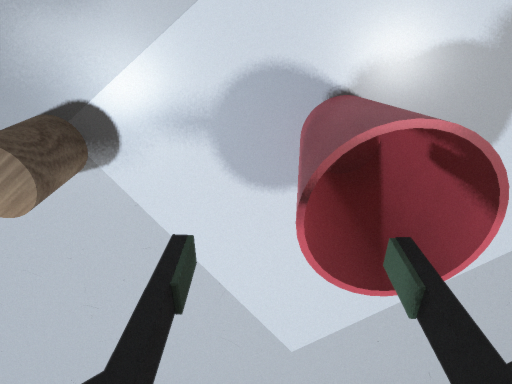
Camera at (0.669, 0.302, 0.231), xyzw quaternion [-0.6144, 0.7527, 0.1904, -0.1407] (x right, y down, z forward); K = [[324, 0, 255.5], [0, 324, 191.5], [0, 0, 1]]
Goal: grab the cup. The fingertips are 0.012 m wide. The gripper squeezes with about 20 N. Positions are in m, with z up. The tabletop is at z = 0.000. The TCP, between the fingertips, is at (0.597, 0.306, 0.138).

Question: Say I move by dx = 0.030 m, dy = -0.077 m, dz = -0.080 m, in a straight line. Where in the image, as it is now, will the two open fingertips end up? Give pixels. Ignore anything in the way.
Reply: (354, 80) and (488, 81)

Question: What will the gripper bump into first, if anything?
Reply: The cup
